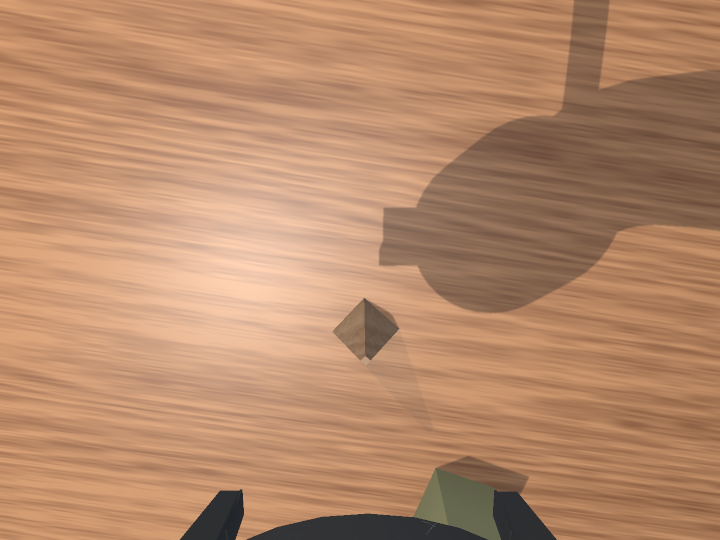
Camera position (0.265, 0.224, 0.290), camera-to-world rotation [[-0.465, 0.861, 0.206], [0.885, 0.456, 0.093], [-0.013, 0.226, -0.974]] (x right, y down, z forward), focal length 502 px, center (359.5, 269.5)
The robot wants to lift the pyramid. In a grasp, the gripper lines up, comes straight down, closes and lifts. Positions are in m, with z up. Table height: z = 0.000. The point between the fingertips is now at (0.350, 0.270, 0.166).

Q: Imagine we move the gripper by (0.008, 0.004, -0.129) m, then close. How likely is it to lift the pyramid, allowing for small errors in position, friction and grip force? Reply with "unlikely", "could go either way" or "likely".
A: likely

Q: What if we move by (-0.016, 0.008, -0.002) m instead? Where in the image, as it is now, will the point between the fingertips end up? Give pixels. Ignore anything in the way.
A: (419, 467)

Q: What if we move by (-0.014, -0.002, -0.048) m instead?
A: (380, 384)
